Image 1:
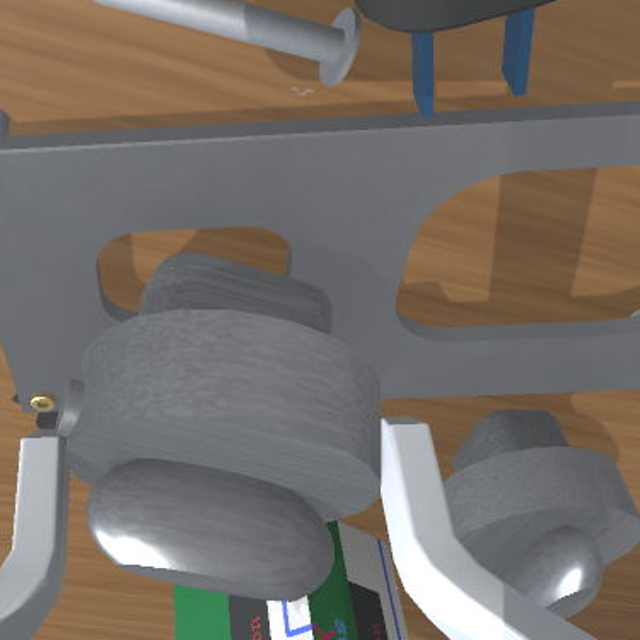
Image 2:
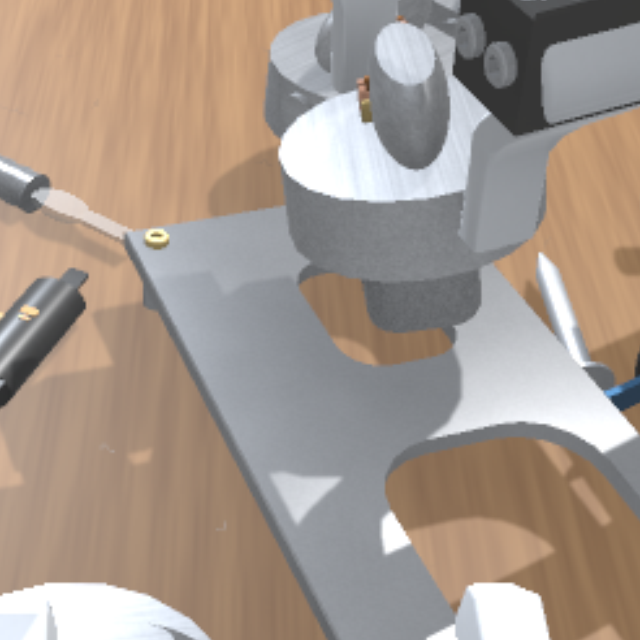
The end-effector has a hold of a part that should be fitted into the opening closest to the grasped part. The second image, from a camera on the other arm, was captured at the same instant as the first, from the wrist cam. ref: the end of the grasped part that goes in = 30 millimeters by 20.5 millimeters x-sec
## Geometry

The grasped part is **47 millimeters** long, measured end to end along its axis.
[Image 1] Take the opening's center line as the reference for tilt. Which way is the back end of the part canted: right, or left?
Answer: It's canted left.
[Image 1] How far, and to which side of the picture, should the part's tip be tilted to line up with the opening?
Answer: 10° to the left
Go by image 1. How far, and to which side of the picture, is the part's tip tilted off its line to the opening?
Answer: 10° to the right
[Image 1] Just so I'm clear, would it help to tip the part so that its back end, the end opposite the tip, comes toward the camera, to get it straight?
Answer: Yes
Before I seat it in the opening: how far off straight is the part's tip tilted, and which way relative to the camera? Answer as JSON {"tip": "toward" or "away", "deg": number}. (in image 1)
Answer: {"tip": "toward", "deg": 9}
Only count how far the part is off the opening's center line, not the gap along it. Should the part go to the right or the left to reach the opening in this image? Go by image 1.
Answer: The left
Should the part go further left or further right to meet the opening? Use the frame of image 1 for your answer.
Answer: left
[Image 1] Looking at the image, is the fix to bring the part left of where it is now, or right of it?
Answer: The fix is to bring it left.
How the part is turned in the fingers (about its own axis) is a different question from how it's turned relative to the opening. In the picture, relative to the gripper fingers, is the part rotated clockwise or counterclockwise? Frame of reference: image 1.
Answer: It's rotated clockwise.
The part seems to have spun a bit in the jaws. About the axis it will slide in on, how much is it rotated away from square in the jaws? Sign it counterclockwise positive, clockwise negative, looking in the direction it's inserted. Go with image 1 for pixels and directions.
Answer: -19°
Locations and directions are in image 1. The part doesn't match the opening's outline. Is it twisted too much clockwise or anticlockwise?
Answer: clockwise
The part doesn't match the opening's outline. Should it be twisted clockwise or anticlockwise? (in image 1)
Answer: anticlockwise
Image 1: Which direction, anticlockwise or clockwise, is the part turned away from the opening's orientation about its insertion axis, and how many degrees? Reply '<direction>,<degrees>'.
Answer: clockwise,20
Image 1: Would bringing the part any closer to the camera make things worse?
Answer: Yes
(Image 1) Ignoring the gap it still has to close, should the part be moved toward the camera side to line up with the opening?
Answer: No
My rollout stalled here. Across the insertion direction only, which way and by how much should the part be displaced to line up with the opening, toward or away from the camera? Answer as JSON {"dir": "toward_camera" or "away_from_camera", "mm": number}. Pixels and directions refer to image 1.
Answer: {"dir": "away_from_camera", "mm": 4}
